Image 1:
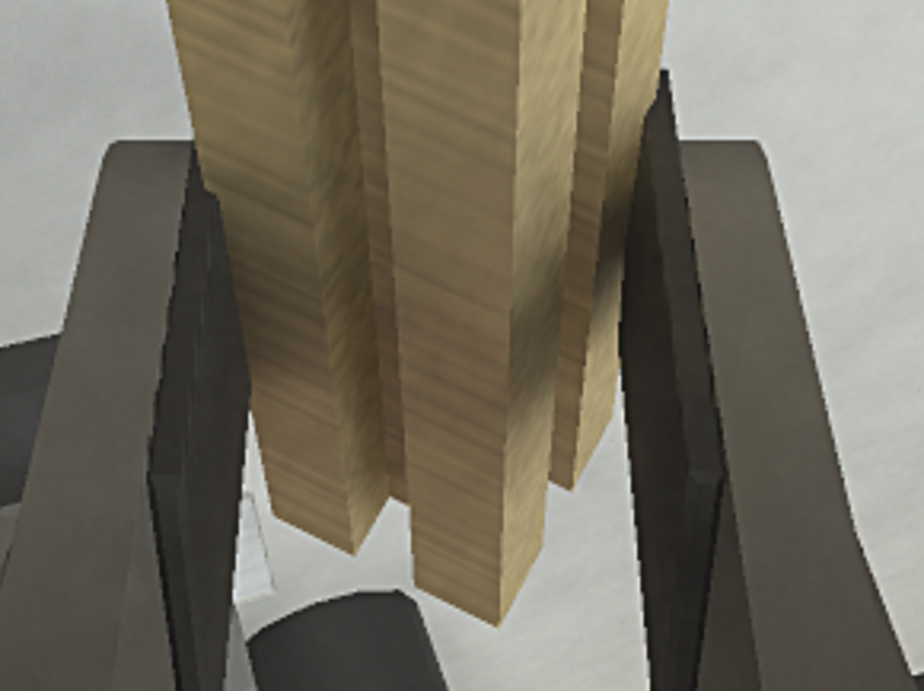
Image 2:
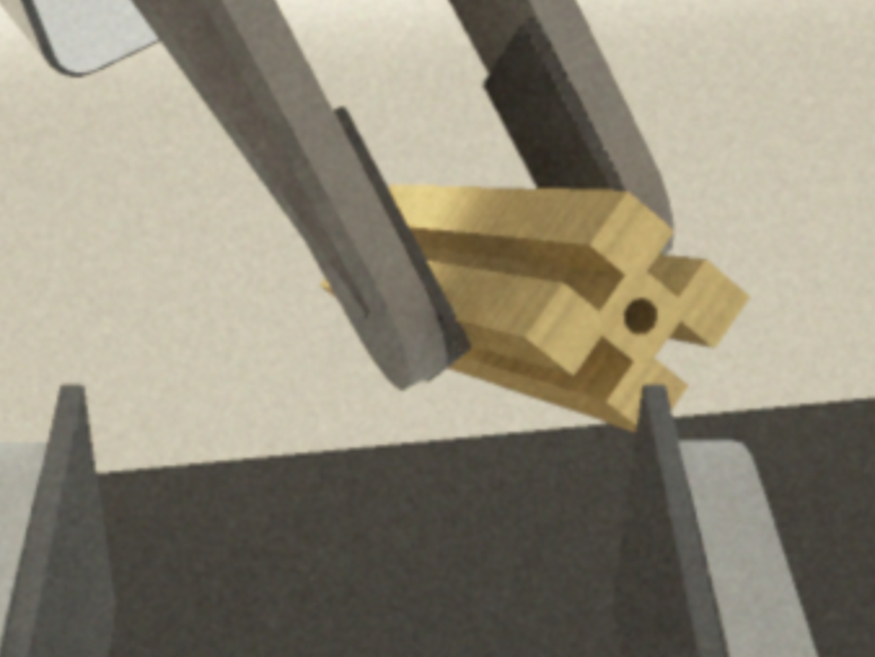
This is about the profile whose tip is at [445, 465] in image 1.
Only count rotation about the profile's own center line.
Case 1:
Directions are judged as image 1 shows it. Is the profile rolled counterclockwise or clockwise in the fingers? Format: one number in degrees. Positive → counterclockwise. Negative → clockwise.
-28.3
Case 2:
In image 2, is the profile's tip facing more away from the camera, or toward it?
toward
